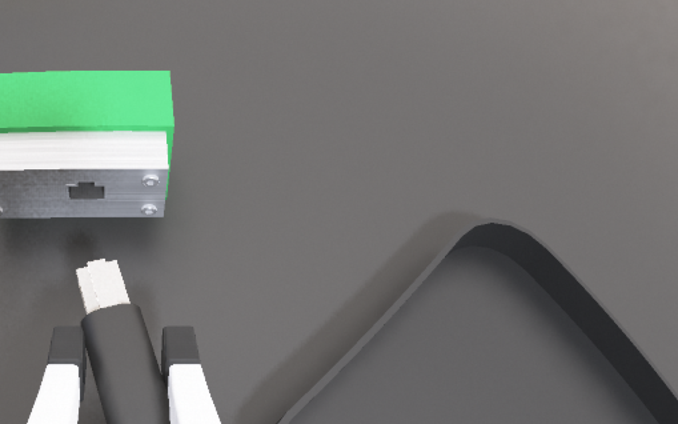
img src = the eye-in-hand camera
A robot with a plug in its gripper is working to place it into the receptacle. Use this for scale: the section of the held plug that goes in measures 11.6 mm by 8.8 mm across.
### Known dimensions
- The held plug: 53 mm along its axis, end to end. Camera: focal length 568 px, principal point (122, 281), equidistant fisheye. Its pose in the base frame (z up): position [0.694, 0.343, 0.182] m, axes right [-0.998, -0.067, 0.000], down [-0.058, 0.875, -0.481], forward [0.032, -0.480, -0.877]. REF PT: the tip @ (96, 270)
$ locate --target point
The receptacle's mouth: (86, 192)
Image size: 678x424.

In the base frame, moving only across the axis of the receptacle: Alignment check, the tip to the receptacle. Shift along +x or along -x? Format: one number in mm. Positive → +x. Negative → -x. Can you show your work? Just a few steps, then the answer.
Move right ≈ -4.0 mm, along [-1.00, -0.07, -0.07]
Move to the far side ≈ 15.8 mm, along [0.07, 0.00, -1.00]
x: -4.0 × -1.0 + 15.8 × 0.07 = 5.1 mm
Answer: 5.1
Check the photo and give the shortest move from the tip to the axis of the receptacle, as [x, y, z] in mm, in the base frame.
[5.0, 0.3, -15.5]
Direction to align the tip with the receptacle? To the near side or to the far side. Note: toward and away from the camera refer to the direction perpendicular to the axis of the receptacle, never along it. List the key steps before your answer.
Tip at (96, 270), receptacle at (86, 192)
Gap along the axis ≈ 39.7 mm
Pushed straight in, it lands at (99, 163)
Its miss has a component of 29.9 px to the near side
Scale that way ≈ 1.89 px/mm
Offset = 29.9 / 1.89 = 15.8 mm
Answer: far side
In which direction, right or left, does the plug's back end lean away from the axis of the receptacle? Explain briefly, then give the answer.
Tip at (96, 270)
30 mm back along its center line: (124, 366)
If it were straight, that would be at (94, 370)
The difference has a component of 30.0 px right
At about 3.85 px/mm, that's 30.0 / 3.85 = 7.8 mm
Its back end leans asin(7.8 / 30) = 15° that way, so its tip points left
Answer: right
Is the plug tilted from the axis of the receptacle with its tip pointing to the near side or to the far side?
far side
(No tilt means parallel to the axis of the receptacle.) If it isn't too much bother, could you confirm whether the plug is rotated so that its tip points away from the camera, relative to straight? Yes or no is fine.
Yes
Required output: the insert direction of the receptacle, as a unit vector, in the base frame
[0.07, -1.00, 0.00]
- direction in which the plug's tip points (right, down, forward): [-0.26, -0.84, 0.48]
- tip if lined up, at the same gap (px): (82, 295)
